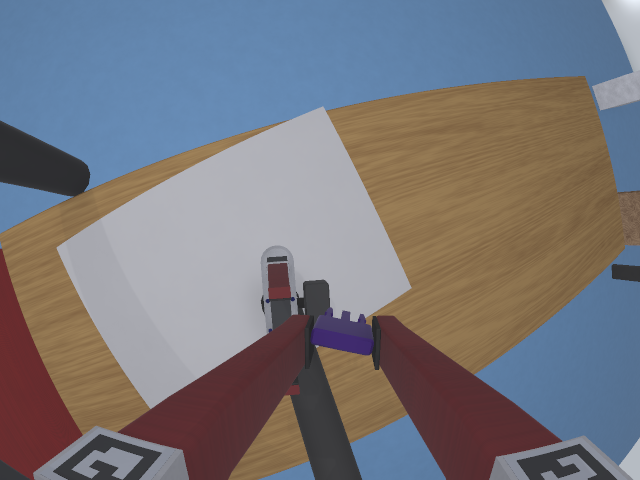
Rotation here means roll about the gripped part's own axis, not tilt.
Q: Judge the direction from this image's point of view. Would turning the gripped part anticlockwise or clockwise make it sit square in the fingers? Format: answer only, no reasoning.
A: anticlockwise
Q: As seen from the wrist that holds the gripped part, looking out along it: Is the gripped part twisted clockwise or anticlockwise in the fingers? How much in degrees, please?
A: clockwise, 11°
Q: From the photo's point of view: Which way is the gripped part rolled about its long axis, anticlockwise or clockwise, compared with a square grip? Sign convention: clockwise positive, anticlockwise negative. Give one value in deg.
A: 11
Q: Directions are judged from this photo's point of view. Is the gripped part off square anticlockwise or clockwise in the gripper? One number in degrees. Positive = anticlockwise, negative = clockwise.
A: -11
